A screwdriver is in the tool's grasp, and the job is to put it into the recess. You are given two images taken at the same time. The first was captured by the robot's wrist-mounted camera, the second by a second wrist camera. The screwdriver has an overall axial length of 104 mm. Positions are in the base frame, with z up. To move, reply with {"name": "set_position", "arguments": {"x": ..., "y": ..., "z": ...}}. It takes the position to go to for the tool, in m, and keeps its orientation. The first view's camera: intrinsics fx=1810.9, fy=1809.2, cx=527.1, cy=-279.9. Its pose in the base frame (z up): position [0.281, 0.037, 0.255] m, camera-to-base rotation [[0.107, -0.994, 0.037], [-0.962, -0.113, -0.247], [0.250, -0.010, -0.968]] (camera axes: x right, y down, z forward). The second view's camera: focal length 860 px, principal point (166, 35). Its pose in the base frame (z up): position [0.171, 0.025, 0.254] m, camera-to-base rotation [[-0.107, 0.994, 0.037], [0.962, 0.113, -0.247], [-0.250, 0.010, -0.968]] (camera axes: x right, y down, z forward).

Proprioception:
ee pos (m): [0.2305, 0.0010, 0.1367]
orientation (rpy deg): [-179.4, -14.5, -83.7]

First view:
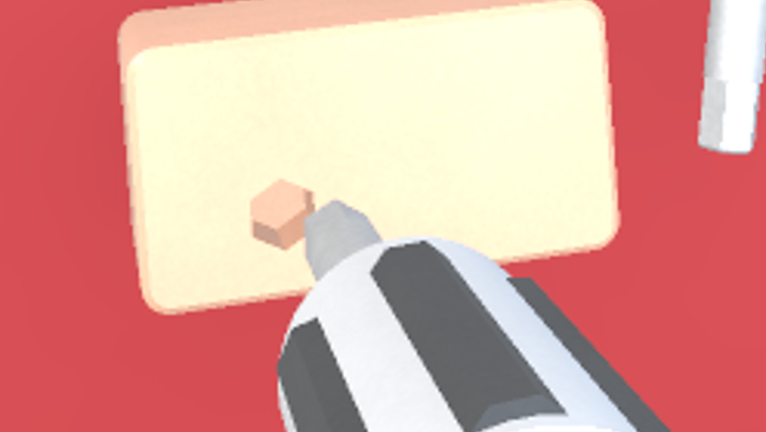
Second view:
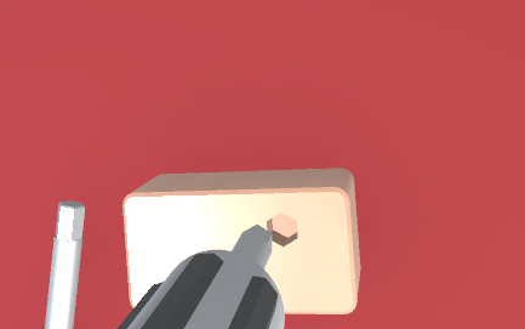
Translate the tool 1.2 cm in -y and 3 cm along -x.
{"name": "set_position", "arguments": {"x": 0.2005, "y": -0.0110, "z": 0.1367}}
